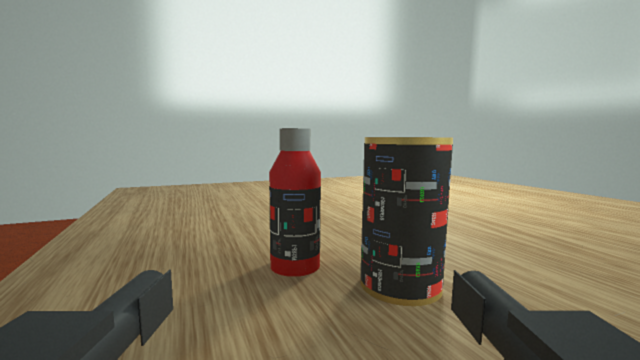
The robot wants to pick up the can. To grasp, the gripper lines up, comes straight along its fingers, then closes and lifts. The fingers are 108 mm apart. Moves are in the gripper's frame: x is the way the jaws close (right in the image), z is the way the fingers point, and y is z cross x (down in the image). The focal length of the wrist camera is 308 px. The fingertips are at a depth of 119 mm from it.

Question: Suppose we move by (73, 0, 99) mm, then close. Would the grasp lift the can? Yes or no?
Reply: No

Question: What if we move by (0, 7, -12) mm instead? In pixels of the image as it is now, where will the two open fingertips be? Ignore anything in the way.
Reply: (157, 325) and (466, 324)

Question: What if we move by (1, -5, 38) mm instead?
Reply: (208, 242) and (421, 243)
